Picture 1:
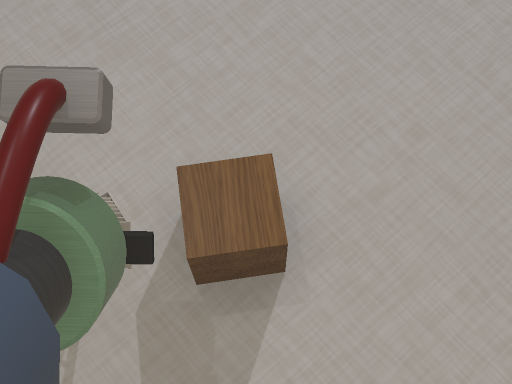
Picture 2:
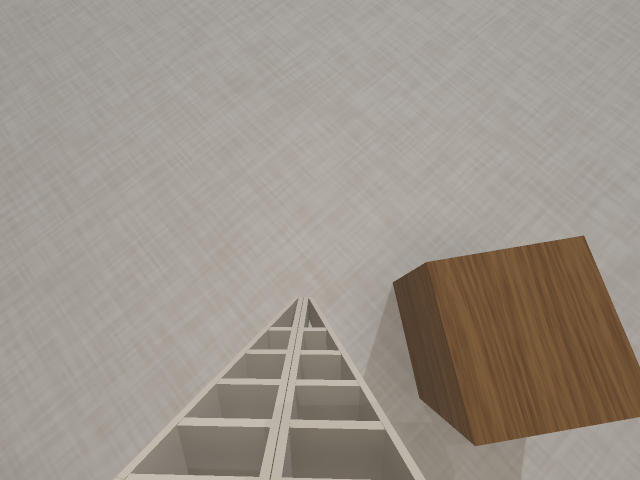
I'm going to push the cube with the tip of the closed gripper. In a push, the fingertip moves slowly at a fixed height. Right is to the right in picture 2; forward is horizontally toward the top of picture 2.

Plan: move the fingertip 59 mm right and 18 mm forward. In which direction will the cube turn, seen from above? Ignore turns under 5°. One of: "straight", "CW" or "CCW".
CW

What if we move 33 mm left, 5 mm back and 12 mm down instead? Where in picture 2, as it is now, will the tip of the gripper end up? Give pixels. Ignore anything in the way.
[229, 321]

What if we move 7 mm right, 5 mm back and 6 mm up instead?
[321, 320]

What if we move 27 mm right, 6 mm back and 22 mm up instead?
[383, 326]

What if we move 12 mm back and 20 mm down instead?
[307, 337]

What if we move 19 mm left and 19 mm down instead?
[267, 309]
